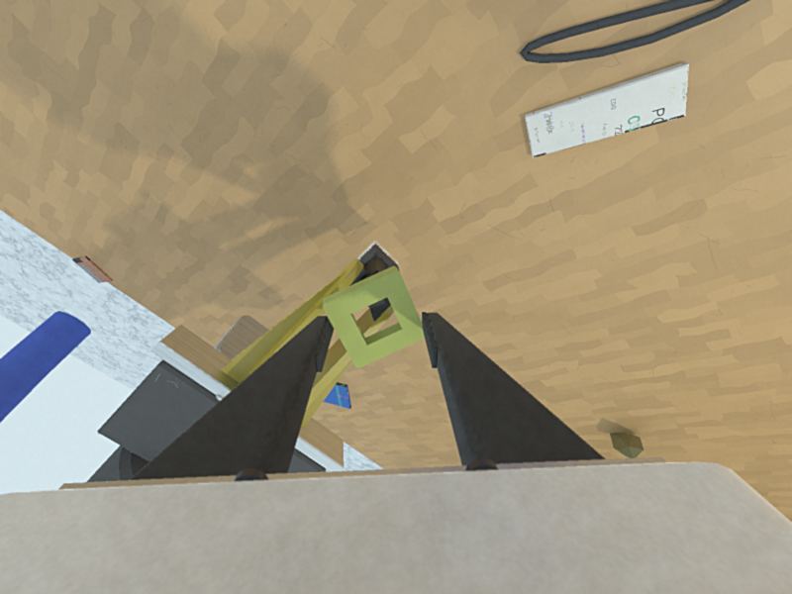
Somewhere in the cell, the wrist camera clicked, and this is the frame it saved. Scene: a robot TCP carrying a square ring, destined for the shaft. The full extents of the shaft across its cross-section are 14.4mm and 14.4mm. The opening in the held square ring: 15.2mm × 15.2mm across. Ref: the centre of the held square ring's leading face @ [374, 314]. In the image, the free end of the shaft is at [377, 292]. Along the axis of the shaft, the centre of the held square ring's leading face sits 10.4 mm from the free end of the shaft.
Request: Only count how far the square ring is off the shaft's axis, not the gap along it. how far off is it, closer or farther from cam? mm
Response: farther, 5.6 mm
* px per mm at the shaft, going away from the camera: 2.2
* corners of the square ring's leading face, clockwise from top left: [321, 298], [395, 264], [423, 329], [355, 360]

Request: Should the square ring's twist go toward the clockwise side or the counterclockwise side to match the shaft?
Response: counterclockwise

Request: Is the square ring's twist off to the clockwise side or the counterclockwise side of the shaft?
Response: clockwise
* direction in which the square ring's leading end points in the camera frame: [-0.19, -0.37, 0.91]
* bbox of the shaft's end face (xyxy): [352, 269, 401, 314]

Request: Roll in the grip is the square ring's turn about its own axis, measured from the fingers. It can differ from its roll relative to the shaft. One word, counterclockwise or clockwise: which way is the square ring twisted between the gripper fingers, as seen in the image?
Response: counterclockwise

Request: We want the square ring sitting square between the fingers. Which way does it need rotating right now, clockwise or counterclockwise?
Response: It needs rotating clockwise, by 21°.
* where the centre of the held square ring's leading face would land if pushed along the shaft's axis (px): [374, 305]
